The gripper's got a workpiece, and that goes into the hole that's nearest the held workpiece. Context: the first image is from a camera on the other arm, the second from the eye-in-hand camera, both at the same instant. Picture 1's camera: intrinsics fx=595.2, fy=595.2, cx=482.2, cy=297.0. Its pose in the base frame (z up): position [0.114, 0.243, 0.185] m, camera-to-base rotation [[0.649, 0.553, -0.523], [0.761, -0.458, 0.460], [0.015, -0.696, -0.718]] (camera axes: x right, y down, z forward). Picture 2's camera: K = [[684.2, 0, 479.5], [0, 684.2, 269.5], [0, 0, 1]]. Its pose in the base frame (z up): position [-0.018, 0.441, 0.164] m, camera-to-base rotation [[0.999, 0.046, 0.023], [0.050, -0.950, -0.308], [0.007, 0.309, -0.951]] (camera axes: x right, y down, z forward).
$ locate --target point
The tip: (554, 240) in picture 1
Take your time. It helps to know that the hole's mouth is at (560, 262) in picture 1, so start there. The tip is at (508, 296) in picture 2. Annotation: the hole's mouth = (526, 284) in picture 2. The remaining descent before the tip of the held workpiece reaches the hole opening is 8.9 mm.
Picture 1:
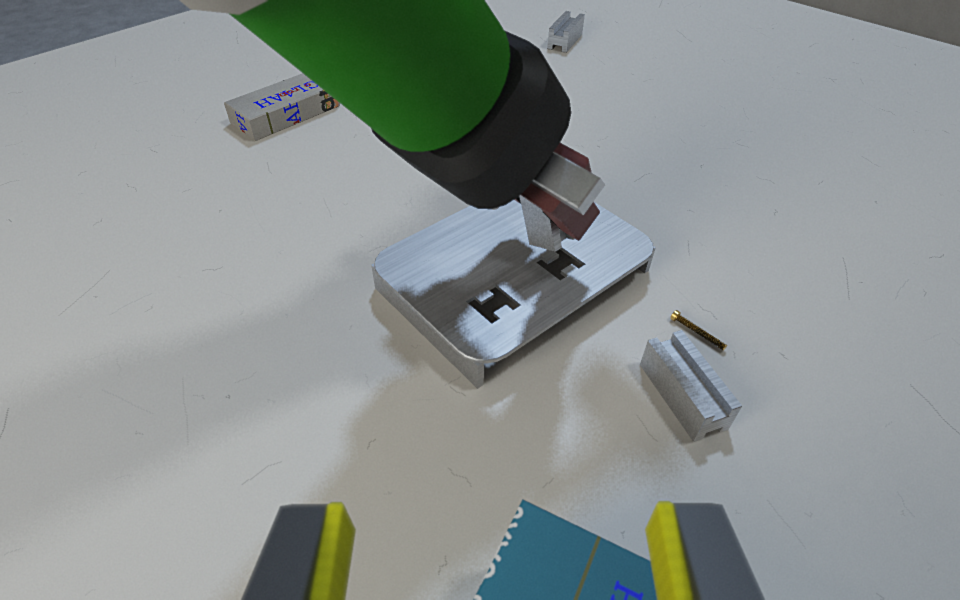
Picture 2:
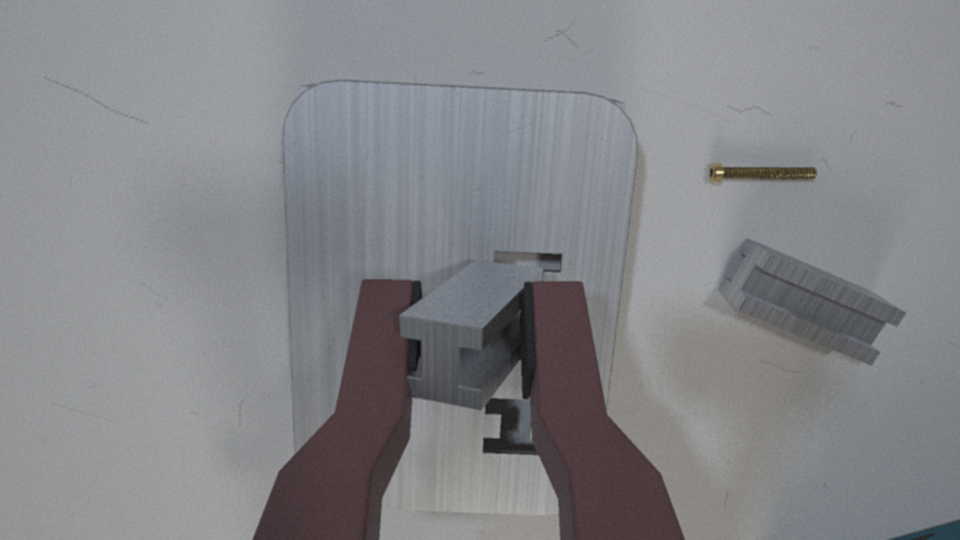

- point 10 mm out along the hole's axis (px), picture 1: (562, 244)
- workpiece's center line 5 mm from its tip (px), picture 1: (552, 230)
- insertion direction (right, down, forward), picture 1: [-0.01, 0.70, 0.72]
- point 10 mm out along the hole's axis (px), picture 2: (529, 299)
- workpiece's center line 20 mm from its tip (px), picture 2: (475, 328)
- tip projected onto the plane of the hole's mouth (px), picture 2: (506, 283)
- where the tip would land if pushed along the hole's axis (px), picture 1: (552, 256)
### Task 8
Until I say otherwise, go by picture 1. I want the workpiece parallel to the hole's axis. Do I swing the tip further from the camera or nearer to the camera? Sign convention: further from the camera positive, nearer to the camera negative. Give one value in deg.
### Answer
13.8
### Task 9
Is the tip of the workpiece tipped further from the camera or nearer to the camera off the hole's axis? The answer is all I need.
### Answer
nearer
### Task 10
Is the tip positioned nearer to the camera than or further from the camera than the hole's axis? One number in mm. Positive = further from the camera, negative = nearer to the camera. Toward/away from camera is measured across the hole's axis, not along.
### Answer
2.9
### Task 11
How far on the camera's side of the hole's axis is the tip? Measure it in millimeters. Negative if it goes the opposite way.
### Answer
-2.9
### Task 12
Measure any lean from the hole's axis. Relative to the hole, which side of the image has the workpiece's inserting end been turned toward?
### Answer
Right
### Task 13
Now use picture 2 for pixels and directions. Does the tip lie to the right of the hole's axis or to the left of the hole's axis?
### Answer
left
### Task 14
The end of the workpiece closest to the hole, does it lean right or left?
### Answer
It leans right.
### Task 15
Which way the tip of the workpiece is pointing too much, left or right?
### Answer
It points too much to the right.
